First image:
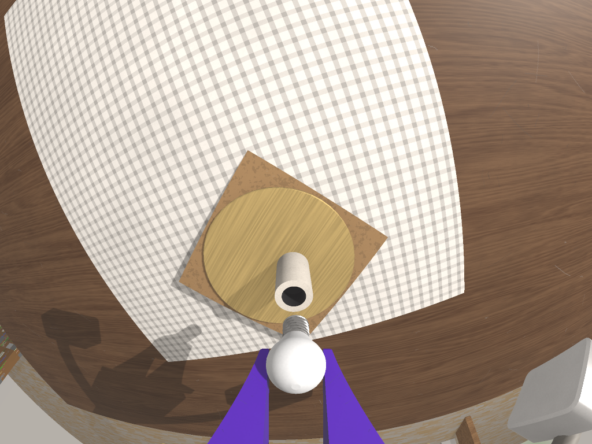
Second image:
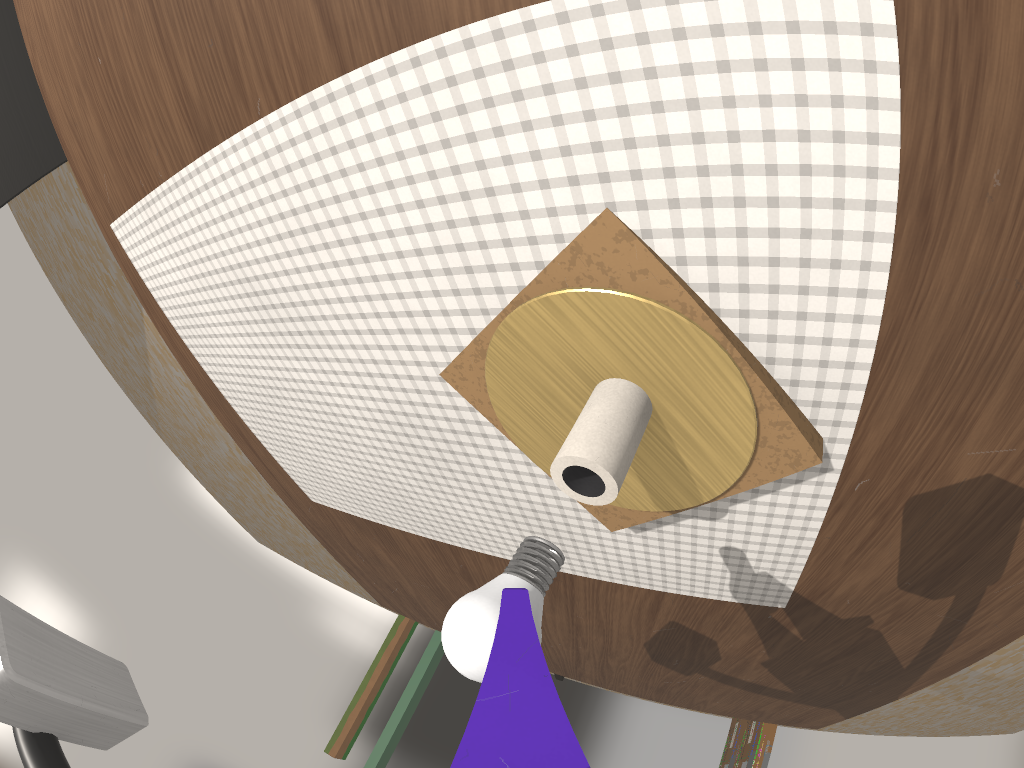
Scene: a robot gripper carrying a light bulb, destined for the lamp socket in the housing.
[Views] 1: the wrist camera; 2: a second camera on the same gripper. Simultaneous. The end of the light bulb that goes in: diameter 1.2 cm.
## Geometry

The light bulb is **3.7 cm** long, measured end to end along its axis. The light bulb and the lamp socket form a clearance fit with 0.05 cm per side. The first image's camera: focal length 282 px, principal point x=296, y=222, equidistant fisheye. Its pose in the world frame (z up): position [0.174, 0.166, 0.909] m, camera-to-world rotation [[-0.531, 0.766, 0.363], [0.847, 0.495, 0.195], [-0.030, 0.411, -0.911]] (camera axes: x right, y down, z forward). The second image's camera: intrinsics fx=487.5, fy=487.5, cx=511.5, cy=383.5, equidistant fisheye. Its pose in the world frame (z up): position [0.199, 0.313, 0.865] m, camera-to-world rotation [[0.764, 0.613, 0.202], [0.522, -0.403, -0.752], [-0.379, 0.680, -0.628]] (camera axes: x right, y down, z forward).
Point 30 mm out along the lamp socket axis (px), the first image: x=295, y=334
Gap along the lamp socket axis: 24.0 mm
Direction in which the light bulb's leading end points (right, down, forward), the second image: [0.49, -0.61, 0.62]
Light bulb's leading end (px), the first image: x=296, y=324
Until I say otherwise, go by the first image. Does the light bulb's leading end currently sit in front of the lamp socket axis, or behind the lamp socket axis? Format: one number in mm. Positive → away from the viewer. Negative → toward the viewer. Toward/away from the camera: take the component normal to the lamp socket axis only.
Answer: -0.7
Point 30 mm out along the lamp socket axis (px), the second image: x=536, y=570
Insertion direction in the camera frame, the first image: [-0.03, -0.33, 0.94]
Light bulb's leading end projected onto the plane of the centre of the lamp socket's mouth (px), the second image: x=581, y=479
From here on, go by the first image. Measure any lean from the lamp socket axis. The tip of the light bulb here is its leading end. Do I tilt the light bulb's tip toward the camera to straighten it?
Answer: Yes.
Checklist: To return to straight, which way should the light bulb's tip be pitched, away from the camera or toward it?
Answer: The tip should be pitched 2° toward the camera.
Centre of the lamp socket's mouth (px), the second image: x=583, y=481
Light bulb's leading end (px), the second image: x=544, y=549
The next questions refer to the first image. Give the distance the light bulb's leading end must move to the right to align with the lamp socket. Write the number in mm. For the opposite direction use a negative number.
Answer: -0.5
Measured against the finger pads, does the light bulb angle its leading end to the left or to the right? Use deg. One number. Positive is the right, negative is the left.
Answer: 0
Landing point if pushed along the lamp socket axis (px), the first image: x=294, y=295
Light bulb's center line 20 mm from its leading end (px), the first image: x=296, y=354
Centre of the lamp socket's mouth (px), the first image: x=293, y=296
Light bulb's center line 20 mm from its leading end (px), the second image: x=504, y=615
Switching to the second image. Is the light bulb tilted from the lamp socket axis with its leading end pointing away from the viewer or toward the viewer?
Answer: Toward
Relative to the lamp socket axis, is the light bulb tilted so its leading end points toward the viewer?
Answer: Yes
